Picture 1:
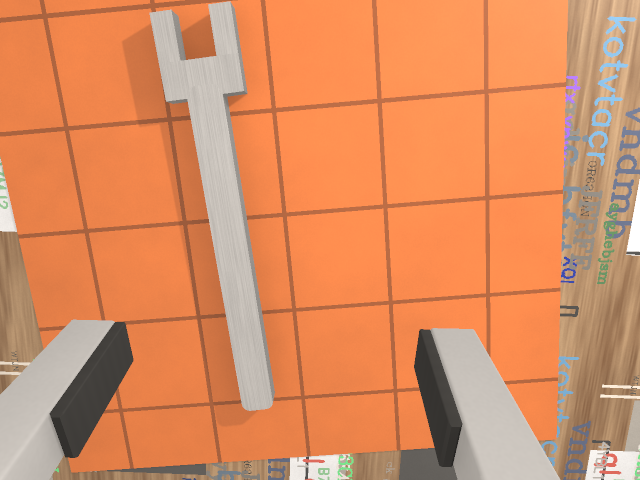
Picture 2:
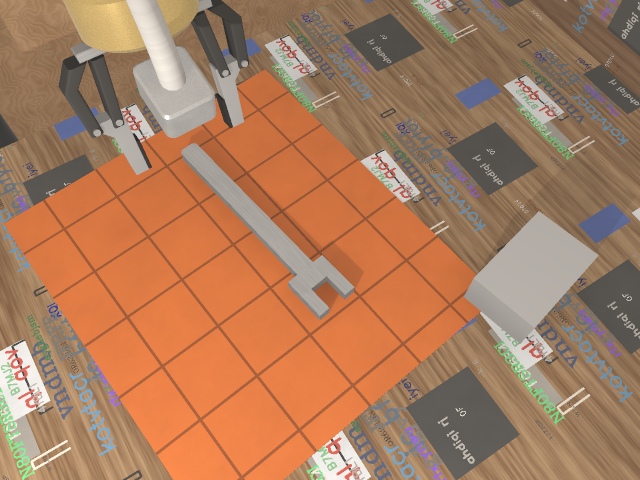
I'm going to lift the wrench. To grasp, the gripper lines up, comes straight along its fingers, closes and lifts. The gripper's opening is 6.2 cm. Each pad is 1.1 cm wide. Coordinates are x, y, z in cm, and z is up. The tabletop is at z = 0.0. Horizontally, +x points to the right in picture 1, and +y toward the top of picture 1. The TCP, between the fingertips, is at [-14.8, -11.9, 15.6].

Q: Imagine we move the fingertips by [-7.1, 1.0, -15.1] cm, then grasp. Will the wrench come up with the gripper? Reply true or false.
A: false
